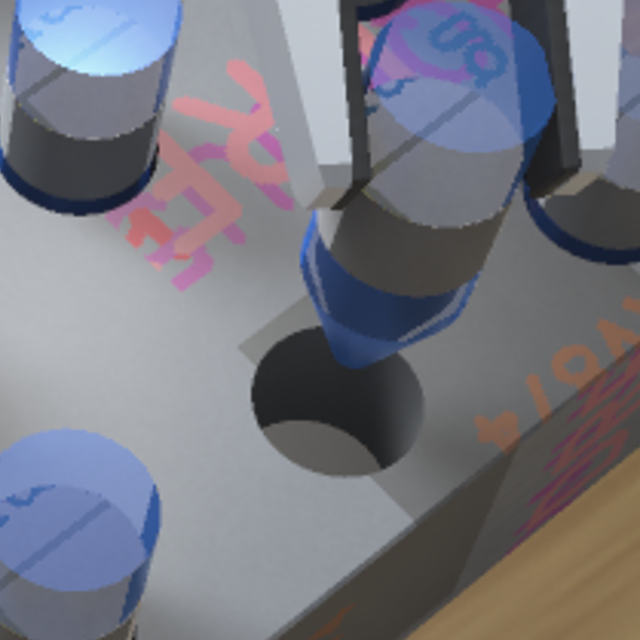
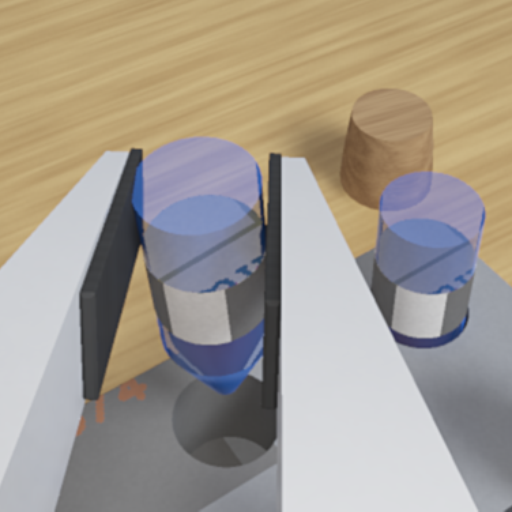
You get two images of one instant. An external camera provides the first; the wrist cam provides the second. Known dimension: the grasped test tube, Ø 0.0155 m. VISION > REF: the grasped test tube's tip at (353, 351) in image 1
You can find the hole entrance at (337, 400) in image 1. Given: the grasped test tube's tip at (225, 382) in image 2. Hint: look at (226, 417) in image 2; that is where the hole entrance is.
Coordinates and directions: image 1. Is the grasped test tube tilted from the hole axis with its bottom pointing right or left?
Left
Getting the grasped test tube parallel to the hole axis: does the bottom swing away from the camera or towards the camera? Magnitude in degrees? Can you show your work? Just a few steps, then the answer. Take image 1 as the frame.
Bottom at (353, 351)
30 mm back along its center line: (427, 164)
If it were straight, that would be at (412, 175)
The difference has a component of 15.8 px away from the camera
At about 9.68 px/mm, that's 15.8 / 9.68 = 1.6 mm
Its top leans asin(1.6 / 30) = 3° that way, so its bottom points towards the camera
Answer: 3° away
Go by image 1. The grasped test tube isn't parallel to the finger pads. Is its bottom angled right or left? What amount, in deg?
4° left
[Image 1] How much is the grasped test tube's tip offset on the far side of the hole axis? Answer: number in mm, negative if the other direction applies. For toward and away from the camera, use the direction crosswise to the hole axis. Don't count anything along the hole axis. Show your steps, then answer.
Image 1: bottom at (353, 351), hole at (337, 400)
Image 2: bottom at (225, 382), hole at (226, 417)
Let g be the gap along the axis, d the offset away from image 1's camera, and s the offset to the right in image 1
s ≈ -0.1 mm
In image 1 it looks 4.8 mm out along the axis: 0.51 g + 0.86 d = 4.8
In image 2 it looks 4.7 mm out along the axis: 0.53 g - 0.73 d + 0.43 s = 4.7
Solving: g = 9.2 mm, d = 0.2 mm
Answer: 0.2
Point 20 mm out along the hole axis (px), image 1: (374, 293)
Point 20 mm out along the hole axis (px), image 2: (222, 336)
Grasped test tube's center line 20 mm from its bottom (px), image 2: (213, 299)
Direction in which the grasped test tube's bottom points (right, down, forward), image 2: [0.09, 0.73, 0.68]
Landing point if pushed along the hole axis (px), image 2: (227, 418)
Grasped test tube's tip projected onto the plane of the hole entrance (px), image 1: (336, 398)
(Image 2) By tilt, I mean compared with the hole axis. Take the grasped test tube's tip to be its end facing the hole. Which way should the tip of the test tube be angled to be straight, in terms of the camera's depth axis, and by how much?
Toward the camera, 2°
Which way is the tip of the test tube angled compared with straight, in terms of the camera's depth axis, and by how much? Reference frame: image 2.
Away from the camera, 2°
